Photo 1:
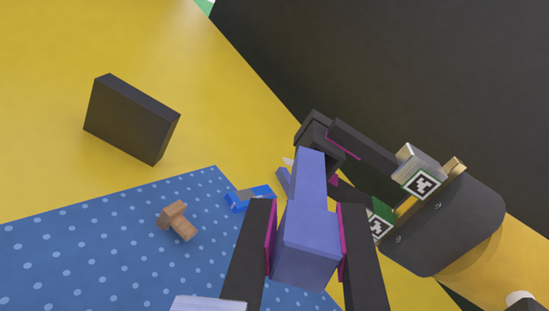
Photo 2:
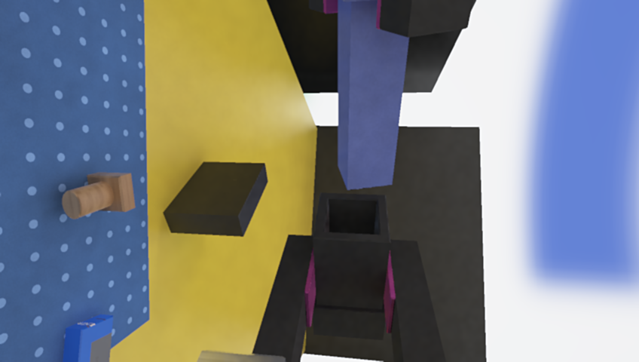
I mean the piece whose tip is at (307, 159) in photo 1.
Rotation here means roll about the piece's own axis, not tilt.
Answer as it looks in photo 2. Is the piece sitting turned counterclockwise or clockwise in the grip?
clockwise
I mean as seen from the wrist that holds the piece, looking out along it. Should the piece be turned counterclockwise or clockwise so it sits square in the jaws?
counterclockwise
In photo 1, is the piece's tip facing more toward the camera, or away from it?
away
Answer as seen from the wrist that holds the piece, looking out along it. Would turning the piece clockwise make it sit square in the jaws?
no
